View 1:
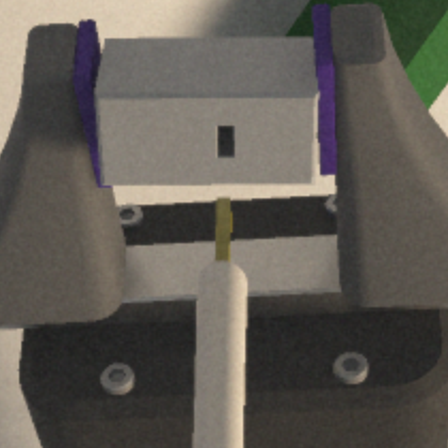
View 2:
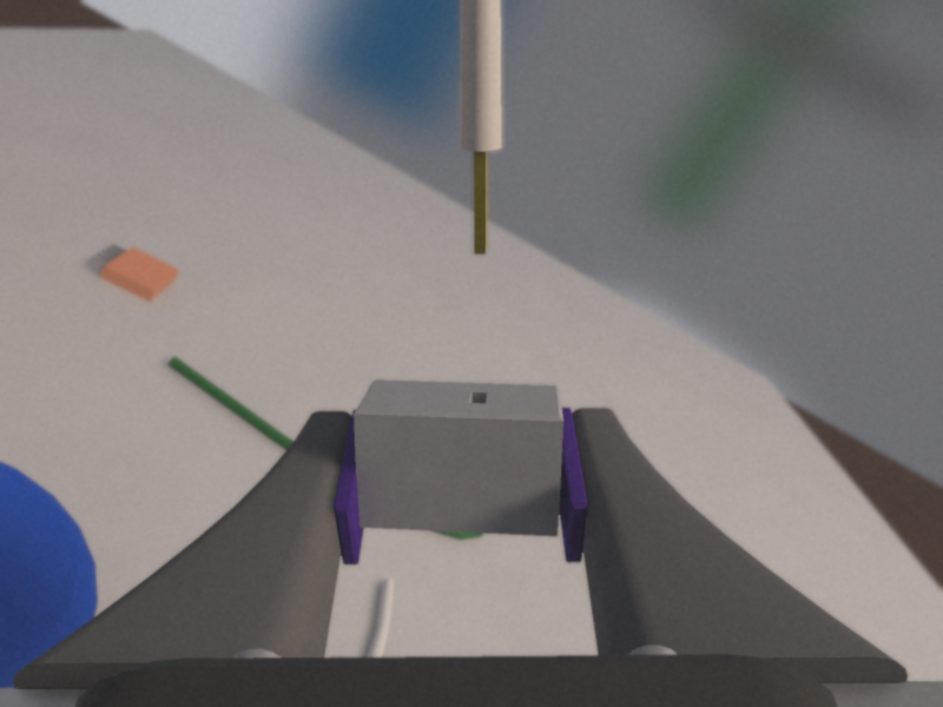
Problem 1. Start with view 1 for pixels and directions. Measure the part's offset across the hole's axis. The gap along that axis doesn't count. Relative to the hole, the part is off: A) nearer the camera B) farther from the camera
A
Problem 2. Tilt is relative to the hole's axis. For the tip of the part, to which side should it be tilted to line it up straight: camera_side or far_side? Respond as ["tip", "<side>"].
["tip", "far_side"]
